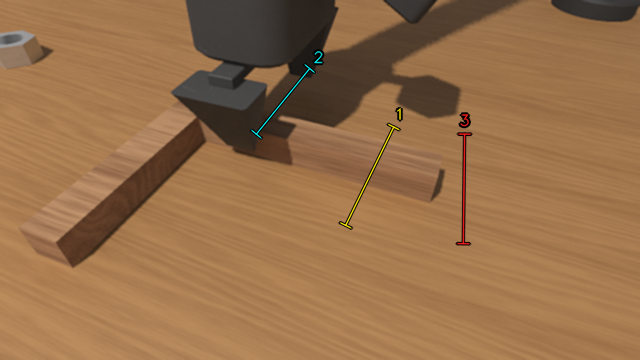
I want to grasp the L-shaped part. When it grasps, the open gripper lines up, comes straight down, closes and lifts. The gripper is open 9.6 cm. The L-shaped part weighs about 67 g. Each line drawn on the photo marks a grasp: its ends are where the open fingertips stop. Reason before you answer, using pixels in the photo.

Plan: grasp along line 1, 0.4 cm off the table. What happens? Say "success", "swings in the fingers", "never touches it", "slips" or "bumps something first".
Open fingertips: [345, 225] and [393, 127]
Way in: clear.
The fingers overlap it by 1.5 cm from their tips.
Width at the pads: 2.1 cm
Once gripped, the pads press on it head-on.
Weight: about 67 g
Center of mass: [237, 154], 8.1 cm horizontally from the middle of where it's gripped
The pads can hold that.
Answer: success
